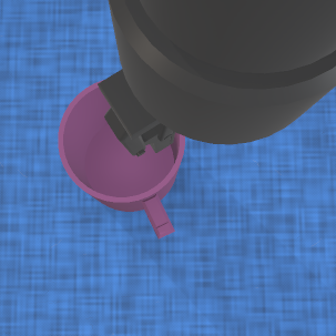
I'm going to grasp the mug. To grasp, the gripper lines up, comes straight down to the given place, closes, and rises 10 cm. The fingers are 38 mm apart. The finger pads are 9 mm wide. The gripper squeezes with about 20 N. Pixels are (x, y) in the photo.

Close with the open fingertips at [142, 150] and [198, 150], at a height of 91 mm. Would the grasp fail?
No
